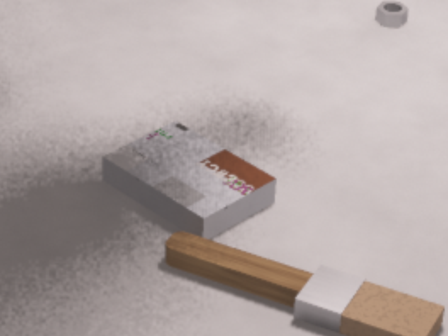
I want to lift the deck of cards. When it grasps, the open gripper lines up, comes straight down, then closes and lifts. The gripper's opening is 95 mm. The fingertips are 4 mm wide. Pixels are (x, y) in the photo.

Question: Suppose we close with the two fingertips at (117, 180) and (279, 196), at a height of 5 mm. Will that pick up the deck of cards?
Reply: No
